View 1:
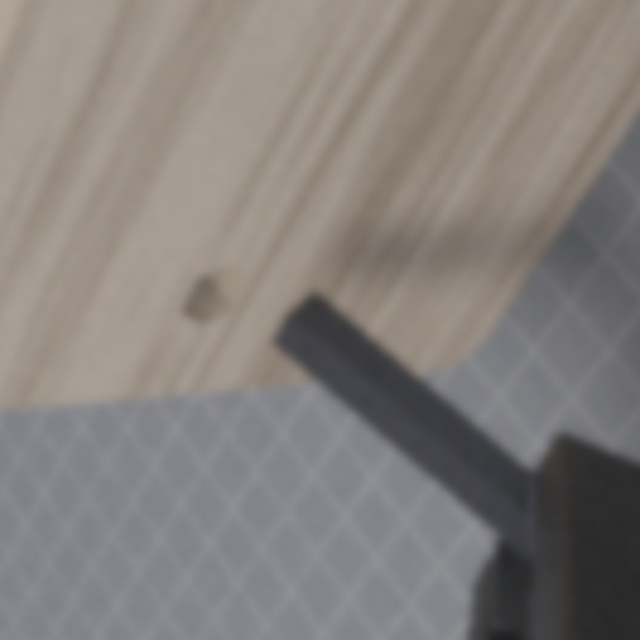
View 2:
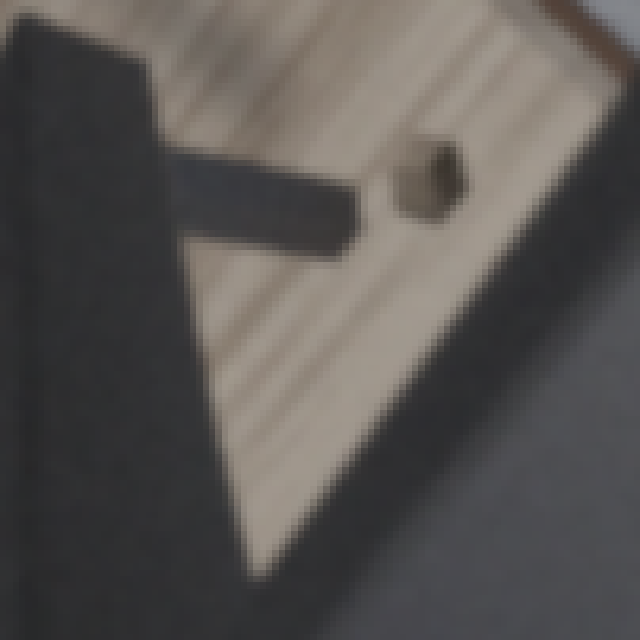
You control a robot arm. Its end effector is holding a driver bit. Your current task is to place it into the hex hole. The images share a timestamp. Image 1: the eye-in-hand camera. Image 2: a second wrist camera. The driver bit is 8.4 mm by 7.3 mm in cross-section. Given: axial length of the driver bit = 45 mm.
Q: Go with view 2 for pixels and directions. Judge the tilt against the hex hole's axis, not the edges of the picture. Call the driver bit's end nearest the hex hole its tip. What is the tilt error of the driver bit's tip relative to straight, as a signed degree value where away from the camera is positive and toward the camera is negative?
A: -11.5°
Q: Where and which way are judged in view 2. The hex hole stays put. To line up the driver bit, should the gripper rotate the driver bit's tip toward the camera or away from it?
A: Rotate the tip 11.5° away from the camera.
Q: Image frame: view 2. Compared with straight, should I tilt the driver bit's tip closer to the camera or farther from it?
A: Farther from the camera.
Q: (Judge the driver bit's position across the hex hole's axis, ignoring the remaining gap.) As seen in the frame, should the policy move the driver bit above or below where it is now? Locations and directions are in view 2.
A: Above
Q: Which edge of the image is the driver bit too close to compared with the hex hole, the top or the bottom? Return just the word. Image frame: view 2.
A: bottom
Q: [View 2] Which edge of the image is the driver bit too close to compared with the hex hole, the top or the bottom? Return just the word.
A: bottom
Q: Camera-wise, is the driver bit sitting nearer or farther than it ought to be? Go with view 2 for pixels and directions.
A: farther
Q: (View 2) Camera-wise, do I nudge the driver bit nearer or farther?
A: nearer
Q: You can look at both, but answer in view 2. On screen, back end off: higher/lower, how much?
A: Higher, 11.9°
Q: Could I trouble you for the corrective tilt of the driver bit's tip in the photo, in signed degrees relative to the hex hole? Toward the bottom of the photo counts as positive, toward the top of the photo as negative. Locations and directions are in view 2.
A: -11.9°
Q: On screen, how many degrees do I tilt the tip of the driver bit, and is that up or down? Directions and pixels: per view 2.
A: 11.9°, up
